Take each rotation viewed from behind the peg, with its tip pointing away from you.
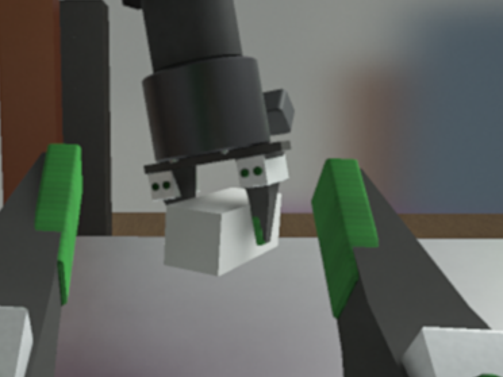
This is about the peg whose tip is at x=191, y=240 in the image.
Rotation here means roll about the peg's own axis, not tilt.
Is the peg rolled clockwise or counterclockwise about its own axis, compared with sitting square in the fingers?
counterclockwise
